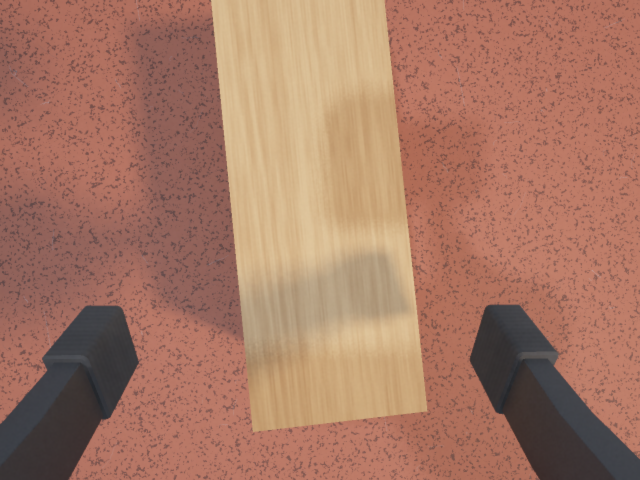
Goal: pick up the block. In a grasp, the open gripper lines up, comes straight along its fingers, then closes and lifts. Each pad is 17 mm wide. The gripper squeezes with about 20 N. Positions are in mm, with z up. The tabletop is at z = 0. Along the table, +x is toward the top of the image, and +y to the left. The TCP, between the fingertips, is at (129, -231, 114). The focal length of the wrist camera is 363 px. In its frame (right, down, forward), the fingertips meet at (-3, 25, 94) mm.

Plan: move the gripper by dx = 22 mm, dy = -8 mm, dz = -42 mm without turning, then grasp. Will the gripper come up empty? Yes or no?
No

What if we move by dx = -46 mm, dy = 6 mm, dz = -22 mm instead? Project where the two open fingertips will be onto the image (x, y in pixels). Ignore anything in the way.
(144, 465) and (425, 460)

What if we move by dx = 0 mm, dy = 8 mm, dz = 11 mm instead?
(69, 348) and (464, 345)
